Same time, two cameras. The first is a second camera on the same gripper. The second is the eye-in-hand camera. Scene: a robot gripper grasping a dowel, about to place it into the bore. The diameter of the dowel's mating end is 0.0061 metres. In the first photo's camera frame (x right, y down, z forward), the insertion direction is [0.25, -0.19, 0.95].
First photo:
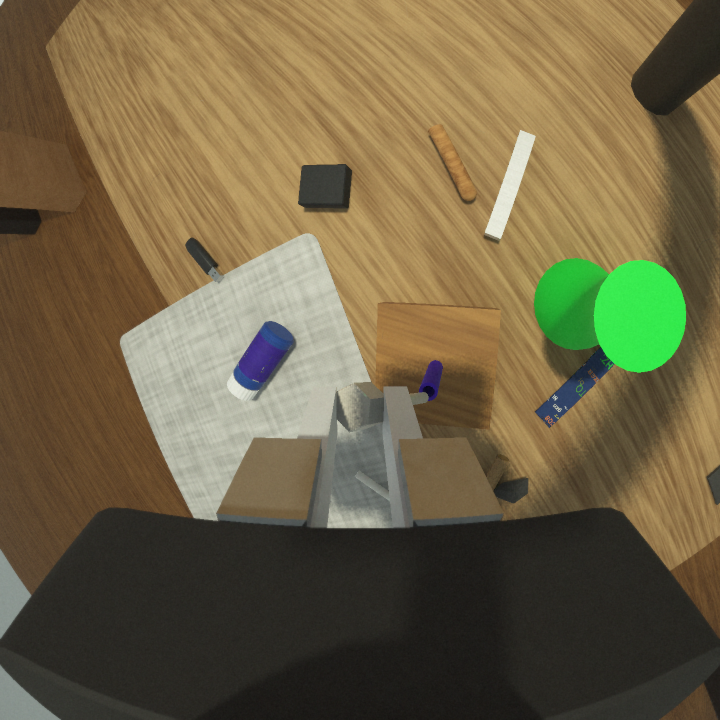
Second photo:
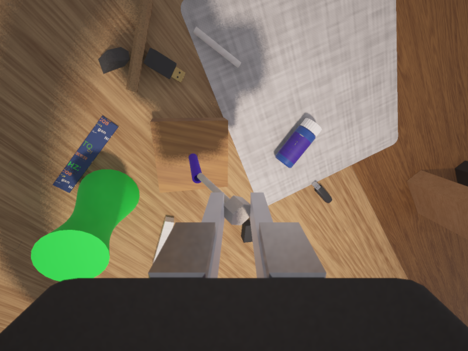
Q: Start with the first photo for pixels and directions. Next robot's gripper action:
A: Tilt the dowel's back end 25° right and 4° away from the camera, pivoting on its tip. Move the dowel 1.5 mm right and 3.6 mm toward the camera. Then guide it straight in.
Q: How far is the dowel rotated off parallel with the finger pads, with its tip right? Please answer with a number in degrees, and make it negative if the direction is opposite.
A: 37
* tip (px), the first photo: [423, 397]
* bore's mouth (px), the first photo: [428, 391]
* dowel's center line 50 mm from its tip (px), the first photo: [371, 405]
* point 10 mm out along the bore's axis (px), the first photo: [426, 396]
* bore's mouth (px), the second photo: [197, 178]
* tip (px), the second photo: [200, 175]
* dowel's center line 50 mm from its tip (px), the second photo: [230, 204]
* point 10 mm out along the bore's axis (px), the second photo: [198, 182]
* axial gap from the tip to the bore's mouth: 1.4 mm
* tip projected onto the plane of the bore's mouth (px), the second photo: [199, 175]
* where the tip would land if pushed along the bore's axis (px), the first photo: [423, 396]
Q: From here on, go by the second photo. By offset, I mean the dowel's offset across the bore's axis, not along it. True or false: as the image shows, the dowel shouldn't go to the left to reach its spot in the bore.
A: False
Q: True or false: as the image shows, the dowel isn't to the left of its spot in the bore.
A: True
